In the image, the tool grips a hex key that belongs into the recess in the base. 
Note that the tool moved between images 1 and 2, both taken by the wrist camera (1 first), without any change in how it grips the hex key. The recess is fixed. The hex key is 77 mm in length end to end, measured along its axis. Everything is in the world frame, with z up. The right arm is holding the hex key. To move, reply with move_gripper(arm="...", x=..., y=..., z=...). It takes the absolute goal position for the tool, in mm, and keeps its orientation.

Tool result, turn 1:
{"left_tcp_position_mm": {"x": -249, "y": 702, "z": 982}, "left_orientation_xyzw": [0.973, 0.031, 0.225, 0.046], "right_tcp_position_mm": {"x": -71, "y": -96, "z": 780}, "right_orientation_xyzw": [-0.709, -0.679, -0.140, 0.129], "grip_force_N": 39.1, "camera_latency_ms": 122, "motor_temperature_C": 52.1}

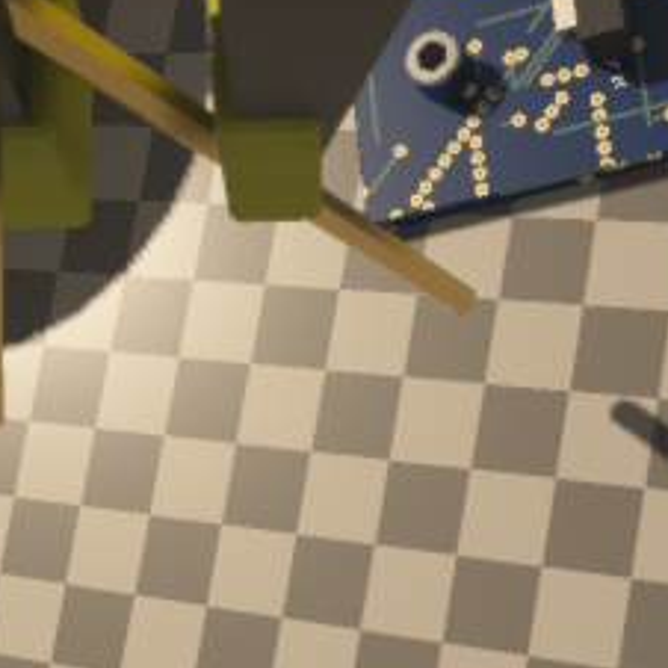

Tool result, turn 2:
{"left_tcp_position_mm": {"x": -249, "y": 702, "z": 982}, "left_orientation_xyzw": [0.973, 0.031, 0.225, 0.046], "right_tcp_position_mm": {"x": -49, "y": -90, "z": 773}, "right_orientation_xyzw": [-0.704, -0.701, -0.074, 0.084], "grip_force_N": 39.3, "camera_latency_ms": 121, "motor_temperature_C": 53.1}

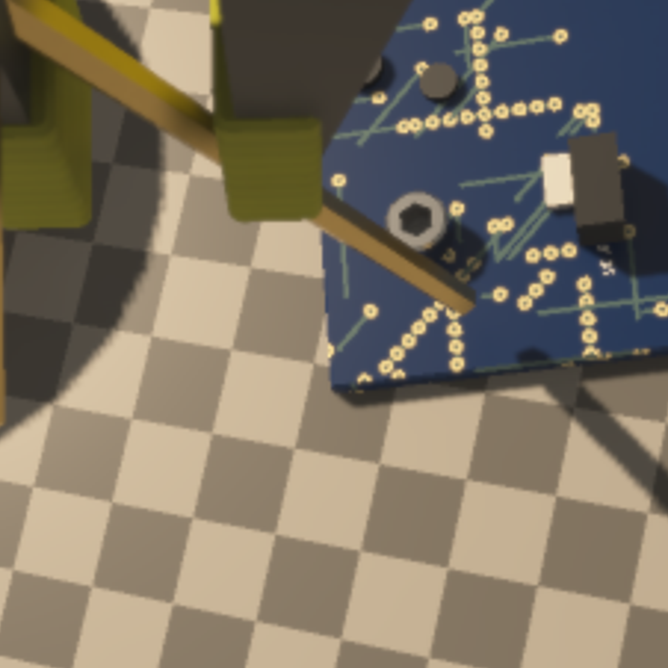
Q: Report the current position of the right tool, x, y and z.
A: {"x": -49, "y": -90, "z": 773}
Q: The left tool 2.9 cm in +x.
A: move_gripper(arm="left", x=-220, y=702, z=982)
